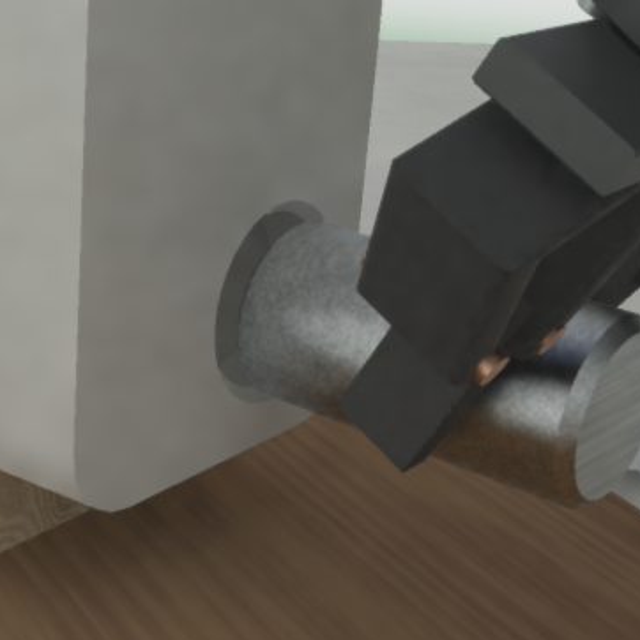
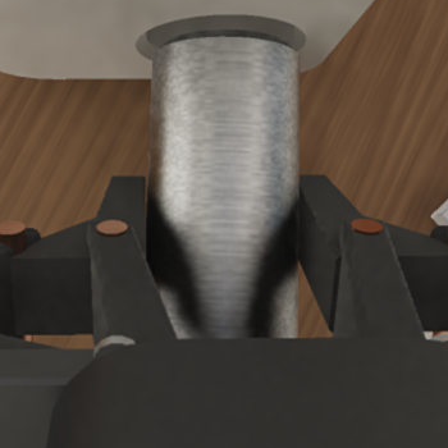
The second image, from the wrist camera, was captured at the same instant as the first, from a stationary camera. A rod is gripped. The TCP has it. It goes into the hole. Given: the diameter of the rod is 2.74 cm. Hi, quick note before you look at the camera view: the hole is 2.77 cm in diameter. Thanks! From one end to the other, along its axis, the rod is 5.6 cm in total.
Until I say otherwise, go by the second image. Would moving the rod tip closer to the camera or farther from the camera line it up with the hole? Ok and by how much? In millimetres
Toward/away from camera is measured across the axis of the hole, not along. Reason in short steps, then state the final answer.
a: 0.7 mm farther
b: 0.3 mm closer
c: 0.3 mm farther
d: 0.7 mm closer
The second image: tip at (225, 49), hole at (219, 45)
The first image: tip at (285, 305), hole at (277, 303)
Let g be the gap along the axis, d the offset away from the second image's camera, and s the offset to the right in the second image
s ≈ 1.1 mm
In the second image it looks 0.9 mm out along the axis: 0.95 g + 0.31 d = 0.9
In the first image it looks 0.1 mm across the axis (down is positive): 0.88 d - 0.47 s = 0.1
Solving: g = 0.7 mm, d = 0.7 mm
=> d
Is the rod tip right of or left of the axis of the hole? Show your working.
Tip at (225, 49), hole at (219, 45)
Gap along the axis ≈ 0.7 mm
Pushed straight in, it lands at (225, 46)
Its miss has a component of 5.9 px right
Scale that way ≈ 5.37 px/mm
Offset = 5.9 / 5.37 = 1.1 mm
=> Right
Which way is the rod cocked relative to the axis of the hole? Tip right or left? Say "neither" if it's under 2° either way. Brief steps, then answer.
Tip at (225, 49)
50 mm back along its center line: (219, 321)
If it were straight, that would be at (232, 322)
The difference has a component of 13.1 px left
At about 5.67 px/mm, that's 13.1 / 5.67 = 2.3 mm
Its back end leans asin(2.3 / 50) = 3° that way, so its tip points right
=> Right
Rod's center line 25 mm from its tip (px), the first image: (424, 352)
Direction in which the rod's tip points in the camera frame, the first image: [-0.76, -0.31, 0.57]
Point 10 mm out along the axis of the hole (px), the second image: (221, 97)
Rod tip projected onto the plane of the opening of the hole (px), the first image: (281, 304)
